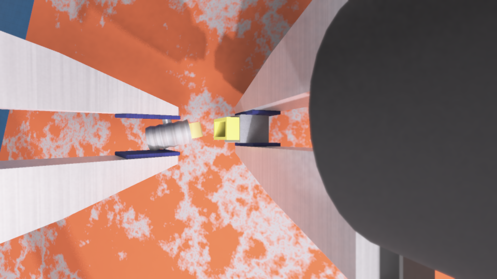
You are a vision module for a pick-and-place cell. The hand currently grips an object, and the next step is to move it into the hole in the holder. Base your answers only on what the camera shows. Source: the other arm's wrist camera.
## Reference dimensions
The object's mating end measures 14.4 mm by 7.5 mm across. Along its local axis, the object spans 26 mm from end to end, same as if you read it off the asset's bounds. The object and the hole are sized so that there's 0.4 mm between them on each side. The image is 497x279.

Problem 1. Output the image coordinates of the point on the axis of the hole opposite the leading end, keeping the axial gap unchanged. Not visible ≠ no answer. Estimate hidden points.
(202, 128)
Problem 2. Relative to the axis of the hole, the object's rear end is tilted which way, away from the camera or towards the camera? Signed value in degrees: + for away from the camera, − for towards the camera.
12
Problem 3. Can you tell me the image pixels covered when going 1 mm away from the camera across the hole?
0.7
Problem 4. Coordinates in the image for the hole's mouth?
(219, 129)
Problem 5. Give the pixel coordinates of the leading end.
(200, 129)
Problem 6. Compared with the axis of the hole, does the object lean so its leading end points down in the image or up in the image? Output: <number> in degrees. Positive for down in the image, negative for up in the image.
-12
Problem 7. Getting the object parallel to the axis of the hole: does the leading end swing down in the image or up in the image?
down
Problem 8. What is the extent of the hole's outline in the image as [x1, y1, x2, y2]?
[214, 120, 225, 137]
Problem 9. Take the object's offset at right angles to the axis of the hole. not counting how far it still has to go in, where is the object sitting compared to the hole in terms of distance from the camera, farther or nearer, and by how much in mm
farther, 4.0 mm
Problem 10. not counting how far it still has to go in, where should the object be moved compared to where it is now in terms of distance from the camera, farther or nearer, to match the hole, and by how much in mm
nearer, 4.0 mm
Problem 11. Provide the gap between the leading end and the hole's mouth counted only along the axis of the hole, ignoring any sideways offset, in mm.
9.2
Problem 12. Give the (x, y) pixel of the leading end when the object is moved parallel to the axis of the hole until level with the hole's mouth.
(217, 129)
